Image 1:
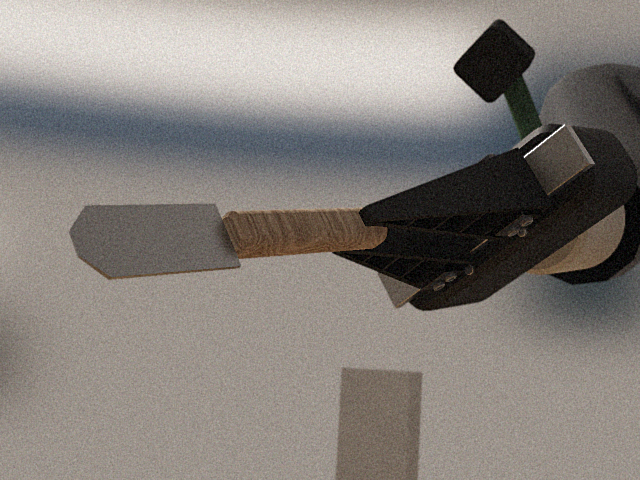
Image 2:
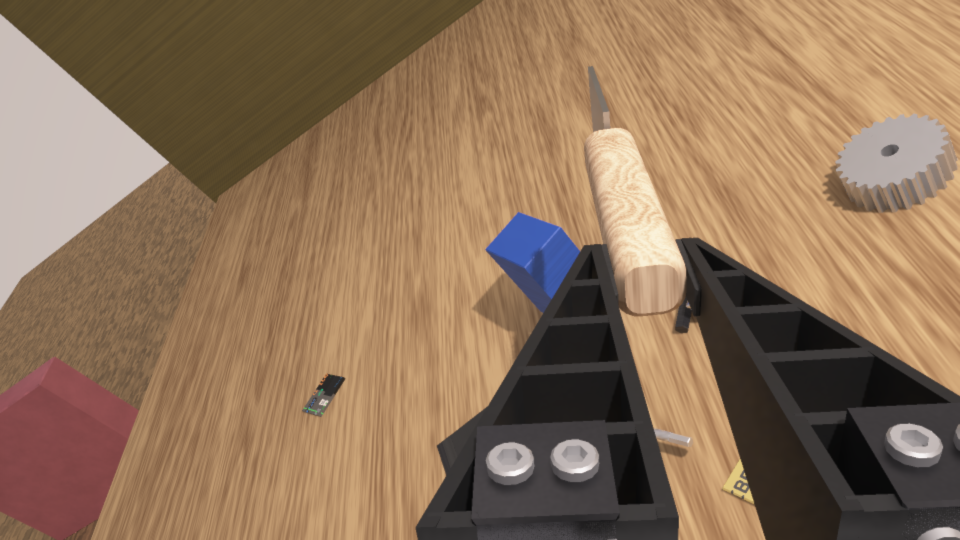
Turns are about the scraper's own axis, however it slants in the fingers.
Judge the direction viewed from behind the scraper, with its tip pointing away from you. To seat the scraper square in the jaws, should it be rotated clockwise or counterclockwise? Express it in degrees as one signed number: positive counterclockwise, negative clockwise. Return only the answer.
-3

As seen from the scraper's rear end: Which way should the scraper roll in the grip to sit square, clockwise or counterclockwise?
Clockwise

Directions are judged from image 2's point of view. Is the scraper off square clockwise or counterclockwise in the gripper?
Counterclockwise

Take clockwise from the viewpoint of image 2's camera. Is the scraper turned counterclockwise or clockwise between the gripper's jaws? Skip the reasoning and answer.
Counterclockwise
